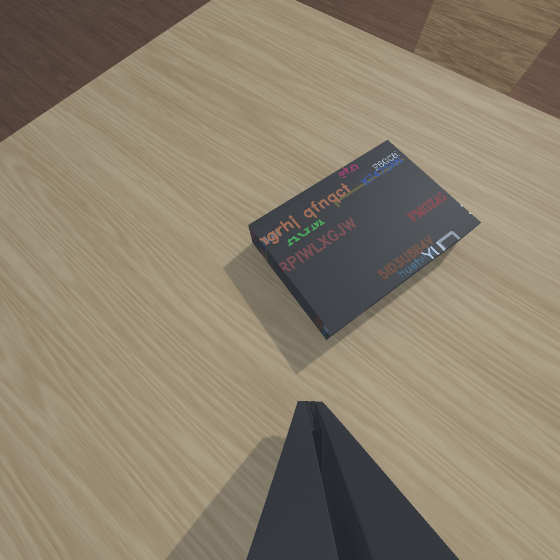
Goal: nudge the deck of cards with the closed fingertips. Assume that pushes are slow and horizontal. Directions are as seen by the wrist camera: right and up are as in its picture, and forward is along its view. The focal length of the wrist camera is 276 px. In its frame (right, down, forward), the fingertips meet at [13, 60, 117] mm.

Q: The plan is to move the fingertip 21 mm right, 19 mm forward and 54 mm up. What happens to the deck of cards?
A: It slides along with almost no turn.
